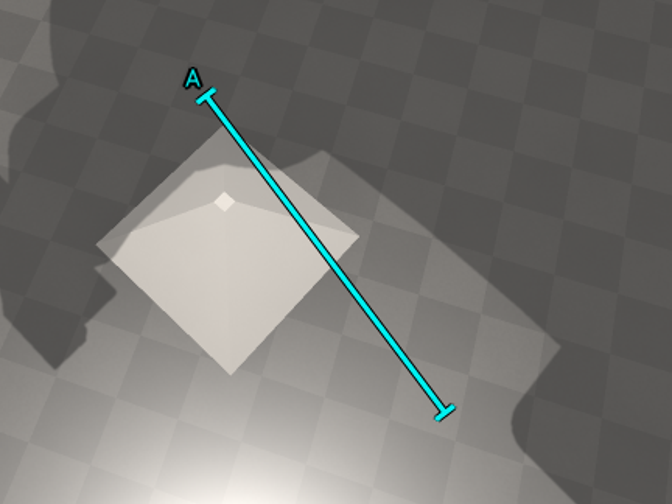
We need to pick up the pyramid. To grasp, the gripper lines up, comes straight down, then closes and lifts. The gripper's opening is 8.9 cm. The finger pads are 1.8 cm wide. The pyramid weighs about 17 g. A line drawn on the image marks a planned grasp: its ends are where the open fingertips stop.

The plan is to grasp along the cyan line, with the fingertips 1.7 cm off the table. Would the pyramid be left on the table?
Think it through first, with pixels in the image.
Open fingertips: (206, 95) and (445, 412)
Way in: clear.
The fingers overlap it by 0.5 cm from their tips.
They meet a corner or a slope.
That's too steep for friction to hold.
Answer: Yes.
